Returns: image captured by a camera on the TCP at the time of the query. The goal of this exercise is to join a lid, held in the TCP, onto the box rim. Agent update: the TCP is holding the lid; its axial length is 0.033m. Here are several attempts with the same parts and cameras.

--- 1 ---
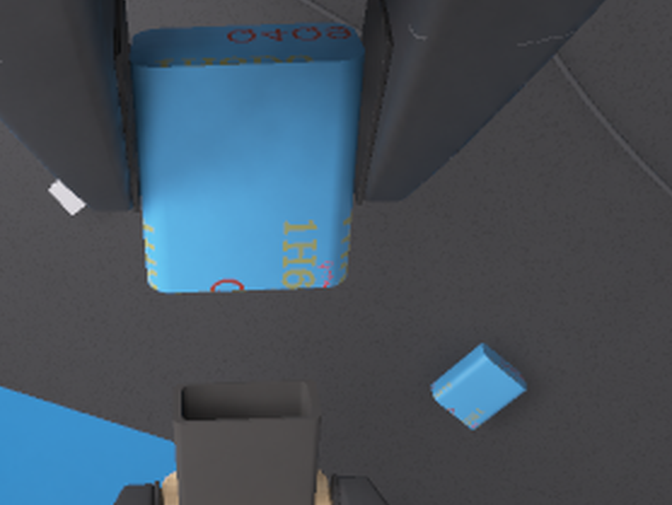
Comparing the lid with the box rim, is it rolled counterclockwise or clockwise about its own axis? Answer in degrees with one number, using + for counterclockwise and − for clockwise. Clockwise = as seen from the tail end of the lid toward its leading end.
0

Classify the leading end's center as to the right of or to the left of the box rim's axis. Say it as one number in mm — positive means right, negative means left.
0.0

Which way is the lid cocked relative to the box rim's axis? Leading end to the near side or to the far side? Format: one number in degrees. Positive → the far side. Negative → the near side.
0

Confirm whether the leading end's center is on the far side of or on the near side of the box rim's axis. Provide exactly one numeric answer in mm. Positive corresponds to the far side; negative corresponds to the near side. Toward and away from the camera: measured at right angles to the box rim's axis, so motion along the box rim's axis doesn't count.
0.0

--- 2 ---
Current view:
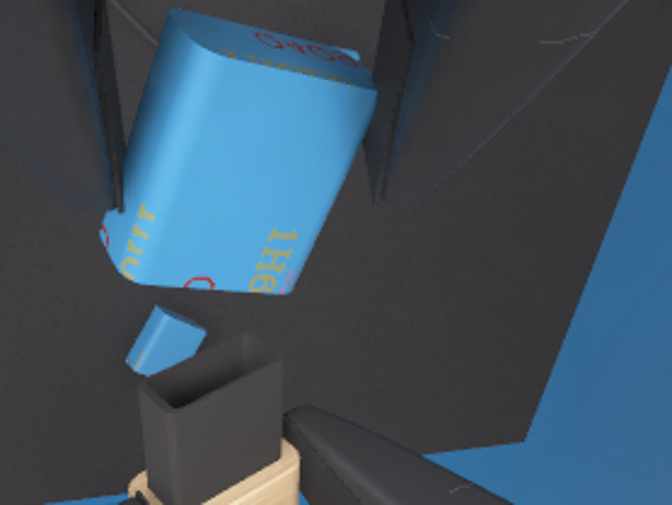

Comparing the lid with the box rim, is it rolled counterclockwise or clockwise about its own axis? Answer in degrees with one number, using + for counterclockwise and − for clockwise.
-14

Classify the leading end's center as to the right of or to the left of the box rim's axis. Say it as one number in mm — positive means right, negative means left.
-1.7

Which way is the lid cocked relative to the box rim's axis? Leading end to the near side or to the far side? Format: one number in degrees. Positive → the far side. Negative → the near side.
-2

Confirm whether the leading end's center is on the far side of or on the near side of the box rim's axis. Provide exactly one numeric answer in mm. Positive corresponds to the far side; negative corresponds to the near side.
-2.9
